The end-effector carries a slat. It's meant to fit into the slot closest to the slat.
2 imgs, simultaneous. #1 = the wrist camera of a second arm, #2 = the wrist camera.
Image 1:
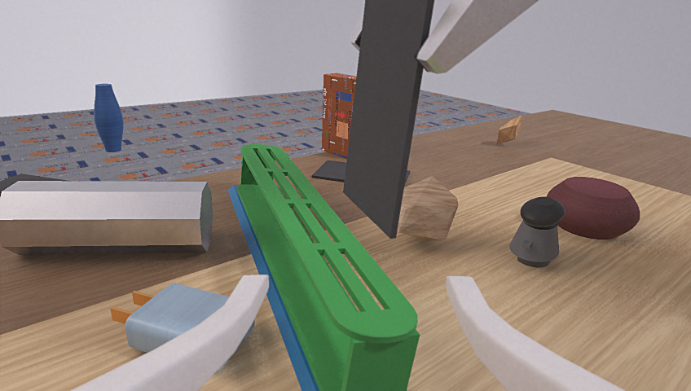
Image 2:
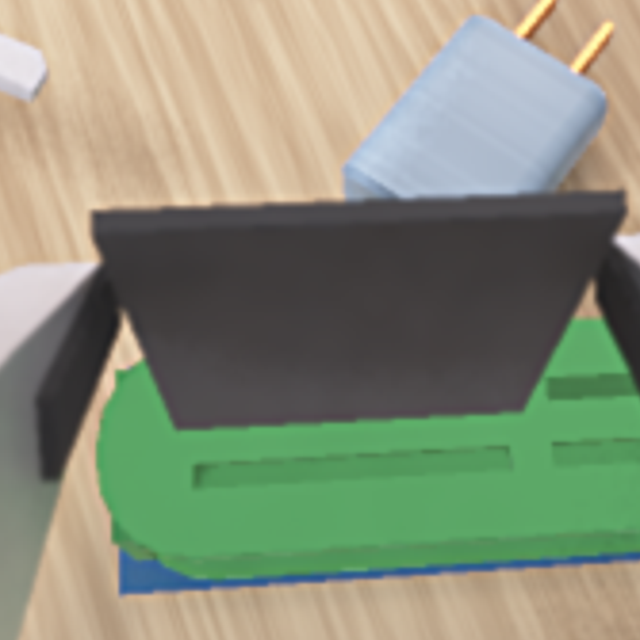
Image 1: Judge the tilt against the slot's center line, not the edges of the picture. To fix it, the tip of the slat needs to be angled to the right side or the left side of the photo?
It needs to be angled to the left side.

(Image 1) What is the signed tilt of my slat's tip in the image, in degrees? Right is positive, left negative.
2°

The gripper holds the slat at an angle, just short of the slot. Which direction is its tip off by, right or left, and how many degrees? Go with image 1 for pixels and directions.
Right, 2 degrees

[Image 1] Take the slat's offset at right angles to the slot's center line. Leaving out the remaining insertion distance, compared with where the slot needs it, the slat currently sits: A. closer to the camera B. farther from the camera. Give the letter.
A

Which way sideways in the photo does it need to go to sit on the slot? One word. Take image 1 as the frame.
right

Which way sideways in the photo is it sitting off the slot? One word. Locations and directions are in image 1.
left
